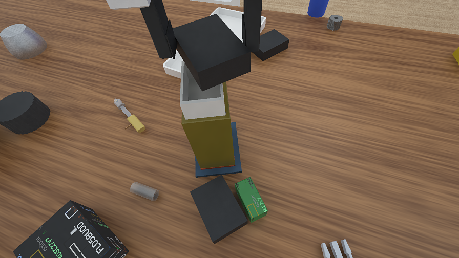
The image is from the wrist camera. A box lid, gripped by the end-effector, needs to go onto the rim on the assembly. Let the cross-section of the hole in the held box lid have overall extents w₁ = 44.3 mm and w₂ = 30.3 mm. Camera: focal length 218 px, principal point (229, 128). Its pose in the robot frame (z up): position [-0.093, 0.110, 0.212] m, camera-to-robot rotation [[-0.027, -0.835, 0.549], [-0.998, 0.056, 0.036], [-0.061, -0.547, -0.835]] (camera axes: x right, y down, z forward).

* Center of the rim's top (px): (201, 79)
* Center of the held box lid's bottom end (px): (211, 59)
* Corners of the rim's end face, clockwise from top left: (181, 61), (219, 57), (223, 99), (179, 104)
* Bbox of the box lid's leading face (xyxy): [176, 34, 250, 91]
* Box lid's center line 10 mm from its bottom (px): (209, 47)
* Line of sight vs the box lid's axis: 51°
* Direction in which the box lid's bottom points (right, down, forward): [0.06, 0.55, 0.83]
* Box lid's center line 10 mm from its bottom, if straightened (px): (209, 47)
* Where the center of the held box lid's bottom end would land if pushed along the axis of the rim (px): (213, 73)
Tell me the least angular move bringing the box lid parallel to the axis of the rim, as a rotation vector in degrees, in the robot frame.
[0, 0, 0]
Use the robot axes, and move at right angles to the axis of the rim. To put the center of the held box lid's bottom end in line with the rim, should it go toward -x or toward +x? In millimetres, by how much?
-x, 5.3 mm
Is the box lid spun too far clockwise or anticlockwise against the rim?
anticlockwise
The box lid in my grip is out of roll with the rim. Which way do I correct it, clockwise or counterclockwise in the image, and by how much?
Clockwise, by 22°.
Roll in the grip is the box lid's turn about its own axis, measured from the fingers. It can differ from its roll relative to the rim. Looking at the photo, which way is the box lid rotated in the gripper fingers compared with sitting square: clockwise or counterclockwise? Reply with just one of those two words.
counterclockwise
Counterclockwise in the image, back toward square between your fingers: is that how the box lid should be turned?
No
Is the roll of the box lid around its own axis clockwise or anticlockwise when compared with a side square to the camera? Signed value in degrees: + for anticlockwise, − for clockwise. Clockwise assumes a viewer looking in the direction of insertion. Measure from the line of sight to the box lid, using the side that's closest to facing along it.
18
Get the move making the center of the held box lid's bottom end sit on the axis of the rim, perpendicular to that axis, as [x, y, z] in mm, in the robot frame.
[-5.3, 8.5, 0.0]
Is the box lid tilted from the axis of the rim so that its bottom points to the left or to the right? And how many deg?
0°
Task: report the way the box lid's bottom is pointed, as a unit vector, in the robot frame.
[0.00, 0.00, -1.00]
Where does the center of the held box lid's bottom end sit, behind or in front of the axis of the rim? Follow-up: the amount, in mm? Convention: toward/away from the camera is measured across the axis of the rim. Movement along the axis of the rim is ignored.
Behind, 3.9 mm
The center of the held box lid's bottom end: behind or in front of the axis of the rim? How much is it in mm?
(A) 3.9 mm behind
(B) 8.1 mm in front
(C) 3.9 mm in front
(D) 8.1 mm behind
A
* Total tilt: 0°
